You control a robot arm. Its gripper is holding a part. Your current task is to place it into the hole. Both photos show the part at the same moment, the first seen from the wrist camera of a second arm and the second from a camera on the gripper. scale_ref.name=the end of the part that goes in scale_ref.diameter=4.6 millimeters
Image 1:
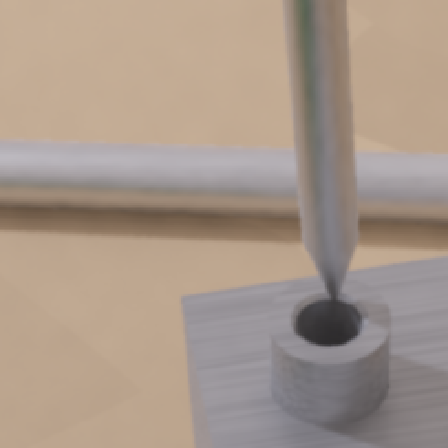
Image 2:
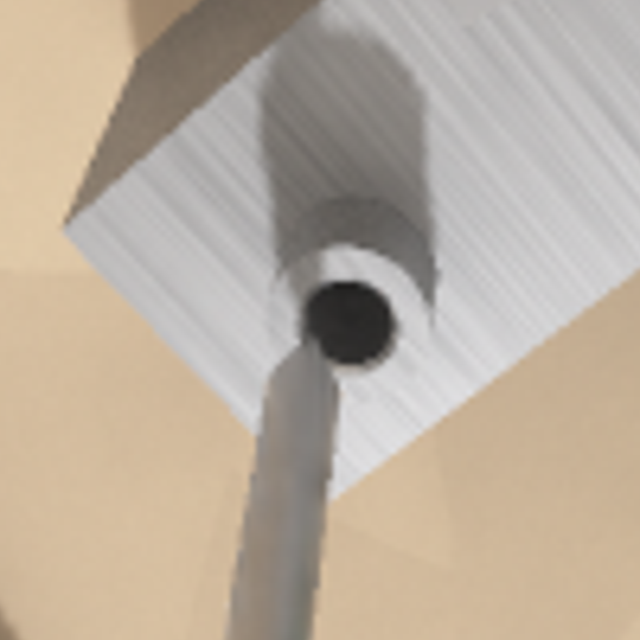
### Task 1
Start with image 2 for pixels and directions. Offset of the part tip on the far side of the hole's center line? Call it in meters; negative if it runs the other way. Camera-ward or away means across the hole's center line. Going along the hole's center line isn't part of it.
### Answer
0.0012
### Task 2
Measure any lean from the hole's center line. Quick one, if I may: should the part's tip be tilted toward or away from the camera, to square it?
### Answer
Away
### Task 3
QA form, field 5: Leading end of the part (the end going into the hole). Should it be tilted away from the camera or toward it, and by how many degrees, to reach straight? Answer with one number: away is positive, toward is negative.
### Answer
2°
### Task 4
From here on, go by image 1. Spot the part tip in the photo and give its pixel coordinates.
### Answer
(334,297)
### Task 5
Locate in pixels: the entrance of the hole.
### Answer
(329,319)
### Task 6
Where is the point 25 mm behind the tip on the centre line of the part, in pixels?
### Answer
(318,57)
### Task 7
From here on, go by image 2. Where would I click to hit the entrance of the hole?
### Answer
(347,326)
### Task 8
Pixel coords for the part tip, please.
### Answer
(311,338)
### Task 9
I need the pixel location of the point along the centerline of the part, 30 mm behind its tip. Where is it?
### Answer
(272,608)
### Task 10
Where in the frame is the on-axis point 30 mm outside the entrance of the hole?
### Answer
(299,574)
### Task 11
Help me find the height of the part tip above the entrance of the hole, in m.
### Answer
0.0002 m
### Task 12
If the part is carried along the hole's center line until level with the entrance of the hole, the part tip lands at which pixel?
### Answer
(311,336)
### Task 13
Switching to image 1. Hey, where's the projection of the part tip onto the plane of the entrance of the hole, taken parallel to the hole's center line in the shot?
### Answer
(334,298)
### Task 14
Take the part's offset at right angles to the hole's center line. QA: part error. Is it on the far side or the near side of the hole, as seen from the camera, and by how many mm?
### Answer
Far side, 2.4 mm
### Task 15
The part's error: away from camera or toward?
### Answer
Away from the camera.
